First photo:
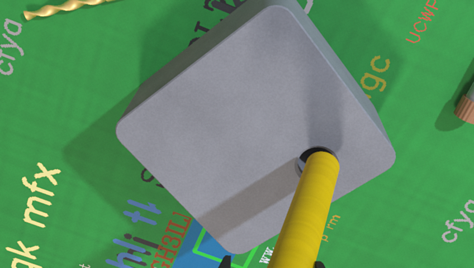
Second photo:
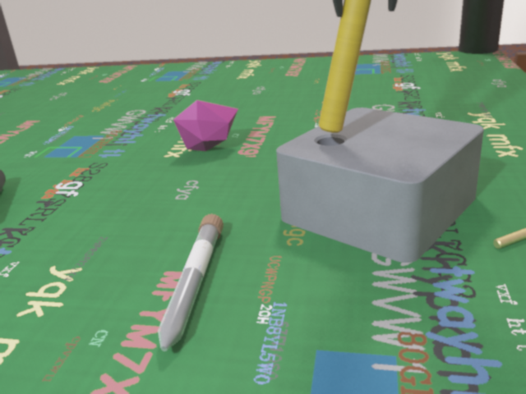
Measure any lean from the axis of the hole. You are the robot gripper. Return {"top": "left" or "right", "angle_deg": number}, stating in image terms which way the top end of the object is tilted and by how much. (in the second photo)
{"top": "right", "angle_deg": 13}
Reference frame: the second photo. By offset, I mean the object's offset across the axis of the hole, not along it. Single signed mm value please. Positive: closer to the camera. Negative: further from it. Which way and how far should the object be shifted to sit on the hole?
-5
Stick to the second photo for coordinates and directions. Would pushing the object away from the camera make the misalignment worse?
No
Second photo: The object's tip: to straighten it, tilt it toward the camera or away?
Away, by 6°.
